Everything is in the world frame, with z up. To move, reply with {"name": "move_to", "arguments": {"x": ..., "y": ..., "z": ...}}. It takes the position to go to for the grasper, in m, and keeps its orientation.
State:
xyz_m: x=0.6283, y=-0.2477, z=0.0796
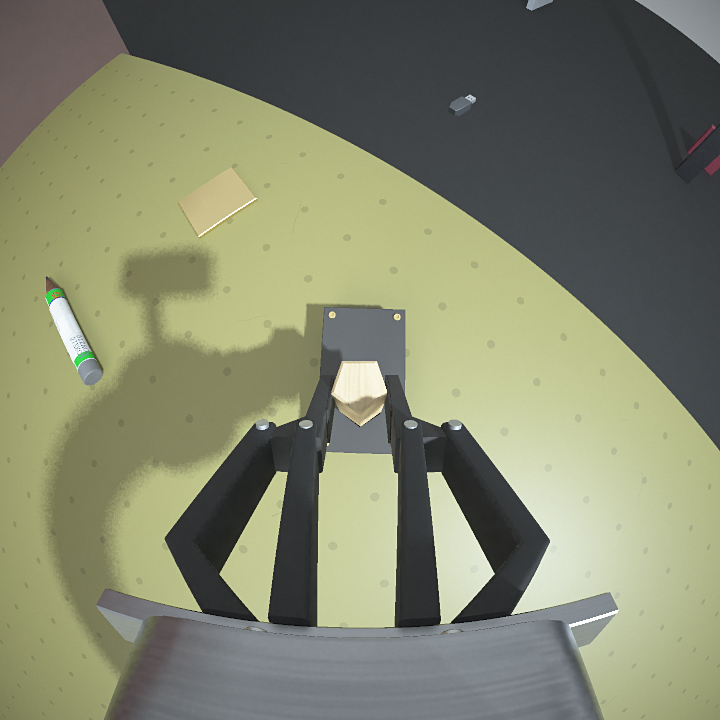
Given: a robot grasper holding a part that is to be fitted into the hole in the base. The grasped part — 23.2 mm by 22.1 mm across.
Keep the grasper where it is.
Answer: {"name": "move_to", "arguments": {"x": 0.6283, "y": -0.2477, "z": 0.0796}}
